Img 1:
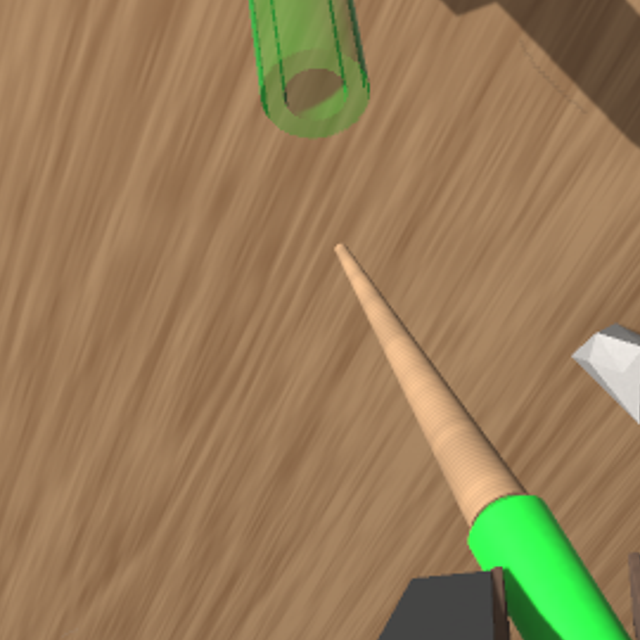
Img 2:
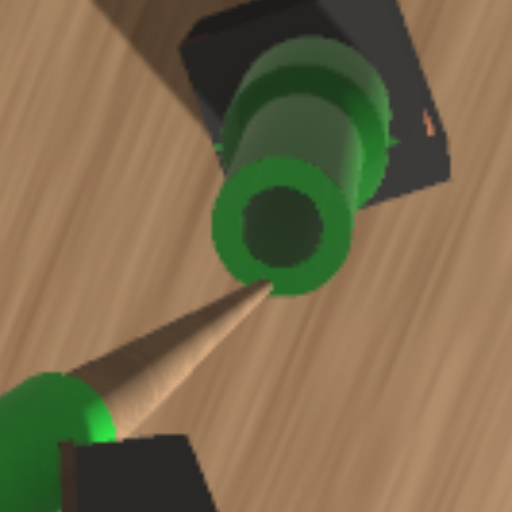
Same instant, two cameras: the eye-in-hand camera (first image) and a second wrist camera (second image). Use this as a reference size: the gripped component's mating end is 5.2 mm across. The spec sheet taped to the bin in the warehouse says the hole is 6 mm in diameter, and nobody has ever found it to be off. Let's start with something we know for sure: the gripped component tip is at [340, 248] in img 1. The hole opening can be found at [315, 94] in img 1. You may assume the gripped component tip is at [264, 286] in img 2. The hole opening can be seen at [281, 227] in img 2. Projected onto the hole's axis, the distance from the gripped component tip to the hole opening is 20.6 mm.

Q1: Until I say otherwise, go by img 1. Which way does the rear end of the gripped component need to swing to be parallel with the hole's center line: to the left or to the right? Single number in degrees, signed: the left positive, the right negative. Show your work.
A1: Tip at [340, 248]
30 mm back along its center line: [488, 493]
If it were straight, that would be at [384, 526]
The difference has a component of 108.4 px to the right
At about 13.19 px/mm, that's 108.4 / 13.19 = 8.2 mm
Its rear end leans asin(8.2 / 30) = 16° that way, so its tip points to the left
Answer: 16
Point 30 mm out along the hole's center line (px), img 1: [352, 327]
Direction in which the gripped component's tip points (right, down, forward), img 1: [-0.41, -0.73, 0.55]
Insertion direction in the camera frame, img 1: [-0.15, -0.81, 0.57]
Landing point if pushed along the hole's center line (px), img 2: [280, 227]
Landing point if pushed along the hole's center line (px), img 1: [316, 94]
